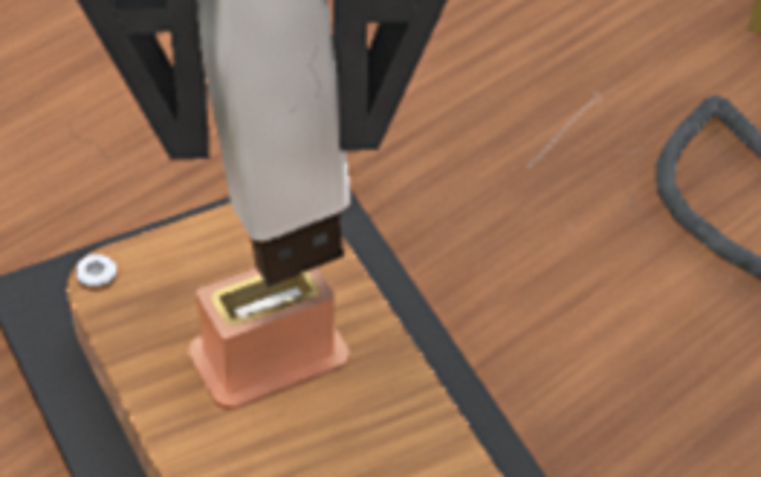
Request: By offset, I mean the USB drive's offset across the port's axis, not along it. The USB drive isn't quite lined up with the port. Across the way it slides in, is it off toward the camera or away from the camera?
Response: away
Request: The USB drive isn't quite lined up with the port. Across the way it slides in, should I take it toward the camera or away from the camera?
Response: toward
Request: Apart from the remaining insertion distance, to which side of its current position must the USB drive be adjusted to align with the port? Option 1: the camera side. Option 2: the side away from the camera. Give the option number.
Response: 1
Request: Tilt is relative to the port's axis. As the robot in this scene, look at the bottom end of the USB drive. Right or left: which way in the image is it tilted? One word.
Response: right
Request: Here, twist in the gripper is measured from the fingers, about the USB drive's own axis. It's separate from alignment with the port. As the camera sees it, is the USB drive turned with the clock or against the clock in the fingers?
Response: against
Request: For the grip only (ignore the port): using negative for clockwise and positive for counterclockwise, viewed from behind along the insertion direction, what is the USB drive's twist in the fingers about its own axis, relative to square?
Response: 20°
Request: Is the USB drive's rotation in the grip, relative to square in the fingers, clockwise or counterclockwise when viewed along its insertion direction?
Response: Counterclockwise
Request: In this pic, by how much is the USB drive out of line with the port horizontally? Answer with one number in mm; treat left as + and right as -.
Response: -5 mm
